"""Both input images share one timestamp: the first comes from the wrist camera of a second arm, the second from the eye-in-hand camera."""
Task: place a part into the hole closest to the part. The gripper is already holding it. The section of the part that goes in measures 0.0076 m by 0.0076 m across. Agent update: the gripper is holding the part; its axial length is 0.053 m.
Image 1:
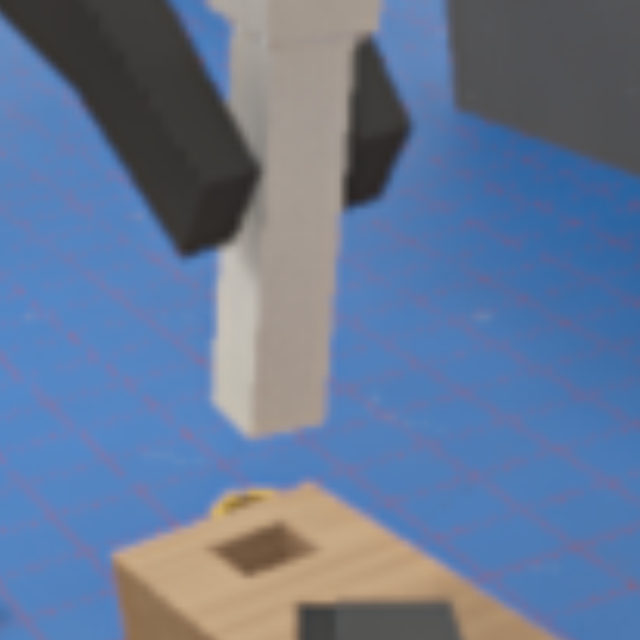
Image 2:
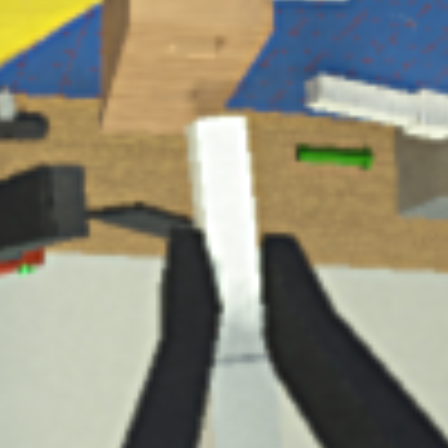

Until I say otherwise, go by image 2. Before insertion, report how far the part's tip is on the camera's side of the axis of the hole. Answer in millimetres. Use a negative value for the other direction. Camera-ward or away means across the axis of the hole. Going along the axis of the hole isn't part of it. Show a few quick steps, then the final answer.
Image 2: tip at (214, 120), hole at (196, 46)
Image 1: tip at (267, 414), hole at (264, 548)
Let g be the gap along the axis, d the offset away from image 2's camera, and s the offset to the right in image 2
s ≈ 2.5 mm
In image 2 it looks 11.6 mm out along the axis: 0.94 g + 0.35 d = 11.6
In image 1 it looks 11.9 mm out along the axis: 0.9 g - 0.36 d + 0.26 s = 11.9
Solving: g = 12.4 mm, d = -0.2 mm
So: 0.2
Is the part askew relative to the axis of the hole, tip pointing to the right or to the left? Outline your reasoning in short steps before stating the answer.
Tip at (214, 120)
50 mm back along its center line: (239, 439)
If it were straight, that would be at (211, 445)
The difference has a component of 29.4 px to the right
At about 6.46 px/mm, that's 29.4 / 6.46 = 4.6 mm
Its rear end leans asin(4.6 / 50) = 5° that way, so its tip points to the left
So: Left
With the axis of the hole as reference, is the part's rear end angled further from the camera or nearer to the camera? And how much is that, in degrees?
Further, 10°
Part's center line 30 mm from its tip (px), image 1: (287, 100)
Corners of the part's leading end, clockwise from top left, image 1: (212, 403), (285, 390), (324, 426), (249, 440)
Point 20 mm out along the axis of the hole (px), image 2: (198, 167)
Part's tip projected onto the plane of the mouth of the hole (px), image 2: (212, 45)
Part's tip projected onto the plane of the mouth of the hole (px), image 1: (284, 538)
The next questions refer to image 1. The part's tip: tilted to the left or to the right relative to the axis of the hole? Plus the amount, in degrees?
Left, 10°
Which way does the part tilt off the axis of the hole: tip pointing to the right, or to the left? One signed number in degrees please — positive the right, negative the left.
-10
